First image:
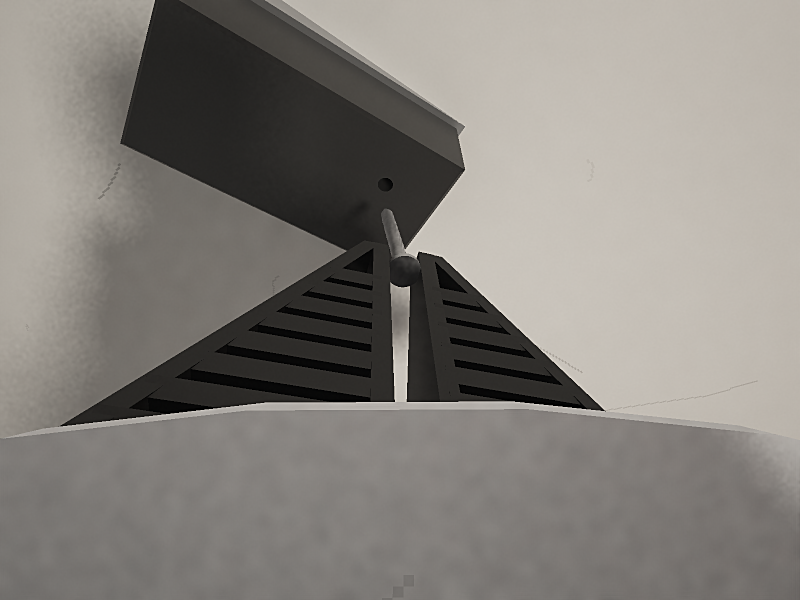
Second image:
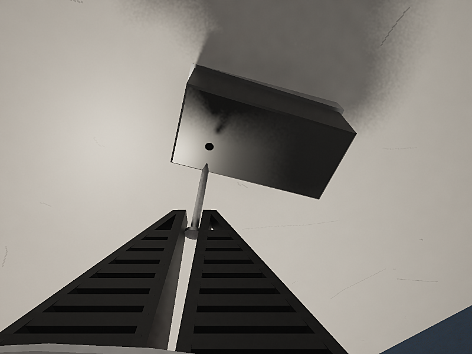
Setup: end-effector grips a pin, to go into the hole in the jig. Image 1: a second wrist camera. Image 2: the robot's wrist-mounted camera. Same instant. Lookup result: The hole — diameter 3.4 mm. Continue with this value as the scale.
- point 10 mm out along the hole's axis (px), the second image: (207, 159)
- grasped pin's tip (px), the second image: (206, 163)
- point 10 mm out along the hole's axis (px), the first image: (384, 208)
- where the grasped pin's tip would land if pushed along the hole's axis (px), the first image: (386, 181)
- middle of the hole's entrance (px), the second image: (209, 146)
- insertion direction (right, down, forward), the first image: [0.00, -0.66, 0.75]
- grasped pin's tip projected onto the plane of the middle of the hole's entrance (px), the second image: (209, 148)
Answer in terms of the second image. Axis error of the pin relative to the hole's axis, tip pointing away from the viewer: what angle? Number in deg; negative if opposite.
-14
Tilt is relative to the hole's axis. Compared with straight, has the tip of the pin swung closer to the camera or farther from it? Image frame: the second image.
closer
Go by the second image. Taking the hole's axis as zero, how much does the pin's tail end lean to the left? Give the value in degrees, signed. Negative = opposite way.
1
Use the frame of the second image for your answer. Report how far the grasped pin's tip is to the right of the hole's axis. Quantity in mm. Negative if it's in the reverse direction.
0
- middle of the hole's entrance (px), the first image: (385, 184)
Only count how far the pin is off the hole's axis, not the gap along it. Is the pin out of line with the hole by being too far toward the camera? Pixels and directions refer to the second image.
No
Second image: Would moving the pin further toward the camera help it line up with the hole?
Yes
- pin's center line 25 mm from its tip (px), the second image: (195, 221)
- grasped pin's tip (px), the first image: (385, 209)
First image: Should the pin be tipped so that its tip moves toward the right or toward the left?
Its tip should move toward the right.
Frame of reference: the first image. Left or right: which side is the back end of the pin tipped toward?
Right
